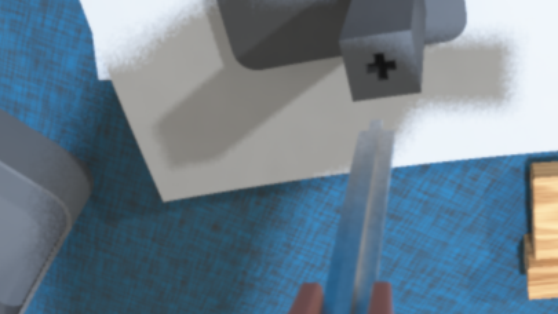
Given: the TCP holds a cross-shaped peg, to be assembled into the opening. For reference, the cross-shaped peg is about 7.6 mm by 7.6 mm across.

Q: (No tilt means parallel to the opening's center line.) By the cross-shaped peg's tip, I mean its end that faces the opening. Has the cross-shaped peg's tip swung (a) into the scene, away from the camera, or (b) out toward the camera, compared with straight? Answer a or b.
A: a
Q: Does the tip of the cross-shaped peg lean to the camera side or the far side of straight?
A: It leans to the far side, by 3.7°.
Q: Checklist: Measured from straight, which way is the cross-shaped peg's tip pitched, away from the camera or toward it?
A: The tip is pitched 3.7° away from the camera.
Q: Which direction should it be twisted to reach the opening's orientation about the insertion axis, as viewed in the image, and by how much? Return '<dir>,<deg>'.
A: counterclockwise,6.6
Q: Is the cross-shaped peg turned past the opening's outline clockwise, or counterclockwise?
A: clockwise
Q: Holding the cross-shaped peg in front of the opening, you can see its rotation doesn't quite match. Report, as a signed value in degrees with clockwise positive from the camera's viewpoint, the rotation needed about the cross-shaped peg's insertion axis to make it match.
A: -6.6 degrees
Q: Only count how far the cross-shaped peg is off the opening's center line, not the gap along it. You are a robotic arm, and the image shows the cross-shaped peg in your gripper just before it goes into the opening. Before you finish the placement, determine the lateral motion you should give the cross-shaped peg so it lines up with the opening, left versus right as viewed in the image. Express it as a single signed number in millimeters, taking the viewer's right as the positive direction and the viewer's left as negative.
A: -2 mm
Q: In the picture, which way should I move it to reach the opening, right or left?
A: left
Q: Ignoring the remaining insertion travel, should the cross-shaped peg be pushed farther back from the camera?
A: Yes.
